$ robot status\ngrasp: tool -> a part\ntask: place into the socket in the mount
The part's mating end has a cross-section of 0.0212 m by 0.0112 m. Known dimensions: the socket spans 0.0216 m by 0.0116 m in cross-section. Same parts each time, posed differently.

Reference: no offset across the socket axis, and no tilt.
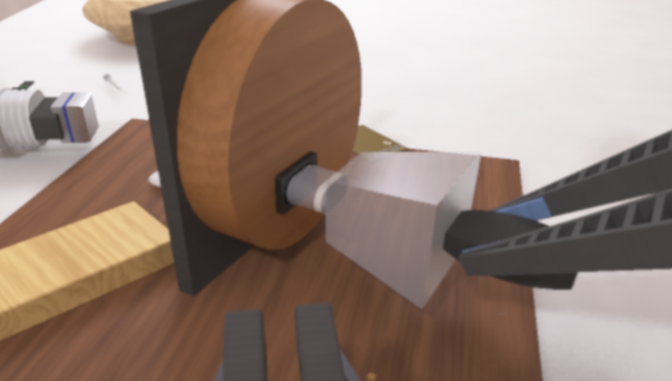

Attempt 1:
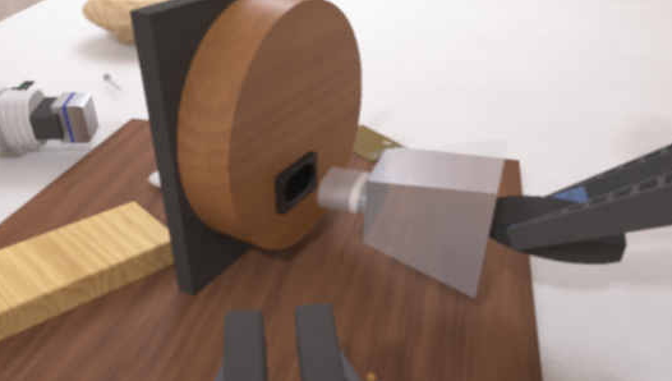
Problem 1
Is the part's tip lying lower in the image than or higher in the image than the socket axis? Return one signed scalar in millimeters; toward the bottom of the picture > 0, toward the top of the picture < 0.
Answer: -1.8
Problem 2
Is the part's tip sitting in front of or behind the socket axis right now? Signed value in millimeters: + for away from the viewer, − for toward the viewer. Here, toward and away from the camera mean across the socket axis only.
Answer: -1.0
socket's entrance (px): x=300, y=183
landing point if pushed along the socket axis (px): x=300, y=178
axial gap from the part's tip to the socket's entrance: 11.8 mm

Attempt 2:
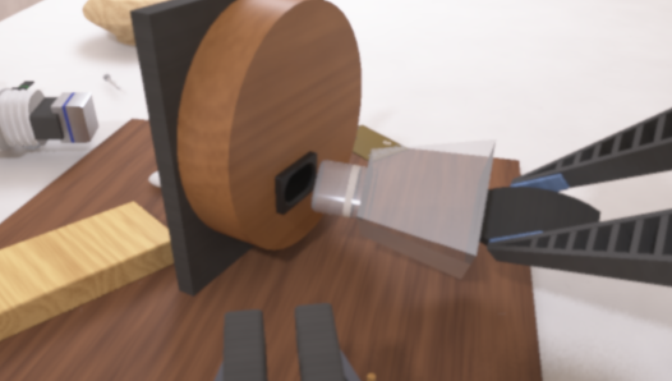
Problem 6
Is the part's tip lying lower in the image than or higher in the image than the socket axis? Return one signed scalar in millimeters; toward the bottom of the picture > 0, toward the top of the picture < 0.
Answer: -1.3
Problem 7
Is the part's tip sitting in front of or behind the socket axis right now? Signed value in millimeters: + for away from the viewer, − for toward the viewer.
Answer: +3.8
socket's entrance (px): x=300, y=183
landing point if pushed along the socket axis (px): x=305, y=181
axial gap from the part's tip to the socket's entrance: 5.7 mm

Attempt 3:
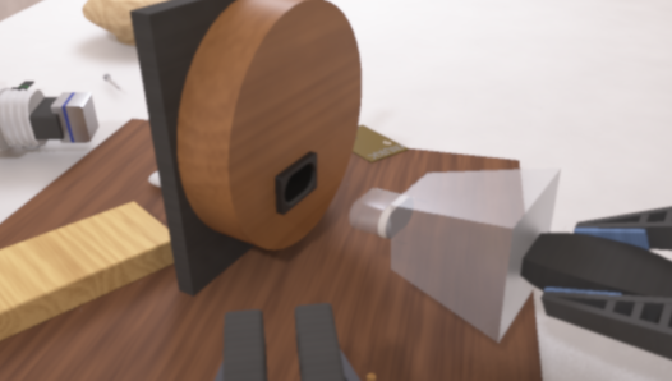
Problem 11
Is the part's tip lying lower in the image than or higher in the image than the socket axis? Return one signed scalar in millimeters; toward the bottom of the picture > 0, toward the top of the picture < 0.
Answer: +1.9
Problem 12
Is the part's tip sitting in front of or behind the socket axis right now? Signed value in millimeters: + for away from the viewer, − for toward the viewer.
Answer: -0.8
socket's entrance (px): x=300, y=183
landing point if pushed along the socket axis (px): x=298, y=187
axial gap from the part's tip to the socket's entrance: 29.3 mm

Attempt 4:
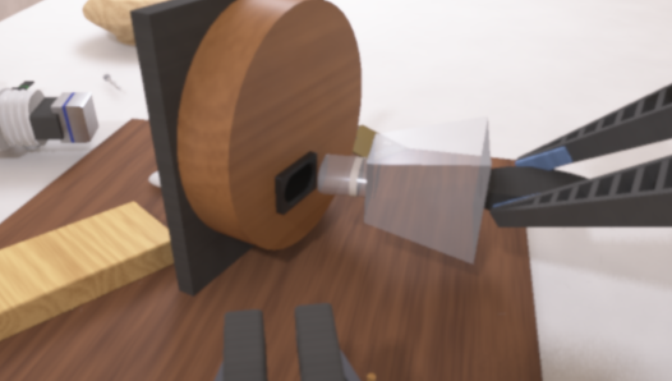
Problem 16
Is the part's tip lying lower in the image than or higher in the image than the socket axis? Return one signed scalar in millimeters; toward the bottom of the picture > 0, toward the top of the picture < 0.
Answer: -6.5
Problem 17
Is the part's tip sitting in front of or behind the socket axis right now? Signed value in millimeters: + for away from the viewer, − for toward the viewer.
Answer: +10.0
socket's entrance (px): x=300, y=183
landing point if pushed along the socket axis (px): x=315, y=171
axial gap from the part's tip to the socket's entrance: 3.4 mm

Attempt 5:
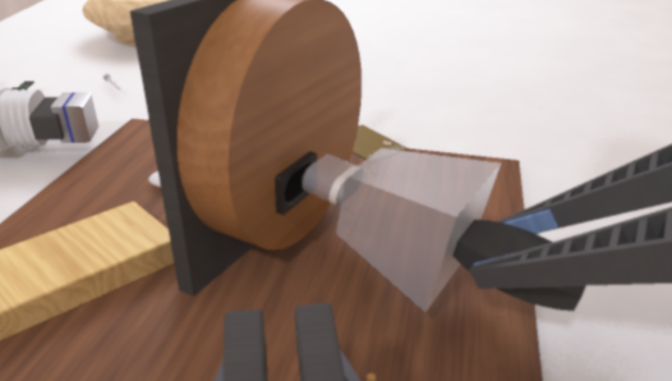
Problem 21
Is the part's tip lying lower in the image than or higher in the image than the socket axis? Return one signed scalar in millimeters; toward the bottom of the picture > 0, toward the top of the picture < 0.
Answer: -6.1
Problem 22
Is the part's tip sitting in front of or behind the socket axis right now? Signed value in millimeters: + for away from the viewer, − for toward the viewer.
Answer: +2.2
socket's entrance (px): x=300, y=183
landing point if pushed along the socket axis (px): x=307, y=169
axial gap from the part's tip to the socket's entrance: 4.4 mm

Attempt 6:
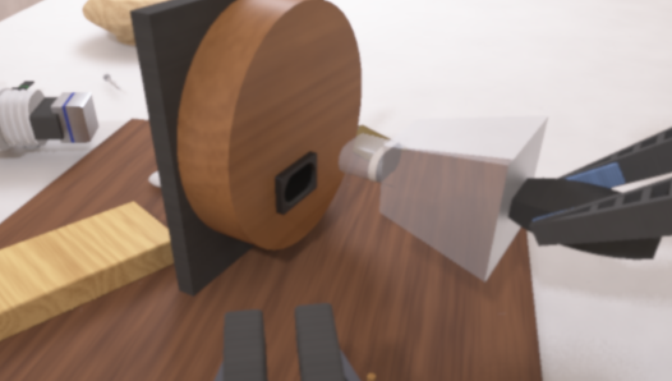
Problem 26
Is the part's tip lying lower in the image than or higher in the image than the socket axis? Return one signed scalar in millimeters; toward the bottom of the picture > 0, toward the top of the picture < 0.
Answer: -16.9
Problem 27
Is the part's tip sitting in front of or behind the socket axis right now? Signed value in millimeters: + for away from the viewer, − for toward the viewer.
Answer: -1.7
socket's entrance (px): x=300, y=183
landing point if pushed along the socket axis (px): x=309, y=141
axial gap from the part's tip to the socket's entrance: 18.9 mm

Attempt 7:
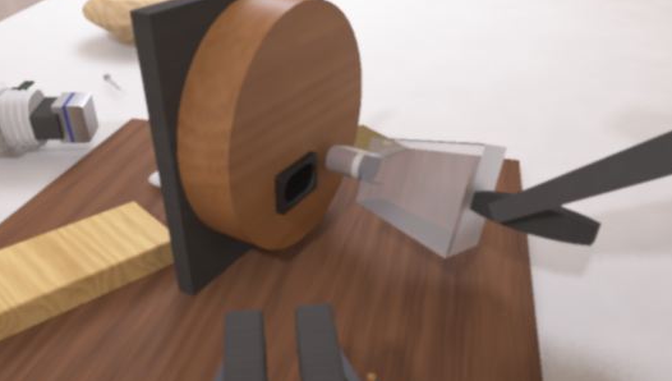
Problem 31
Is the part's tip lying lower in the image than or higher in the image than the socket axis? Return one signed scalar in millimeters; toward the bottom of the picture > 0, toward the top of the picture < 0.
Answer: -14.2
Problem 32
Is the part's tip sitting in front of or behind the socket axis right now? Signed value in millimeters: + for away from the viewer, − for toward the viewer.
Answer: +24.0
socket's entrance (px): x=300, y=183
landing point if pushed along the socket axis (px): x=334, y=157
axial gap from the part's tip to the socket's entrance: 1.5 mm
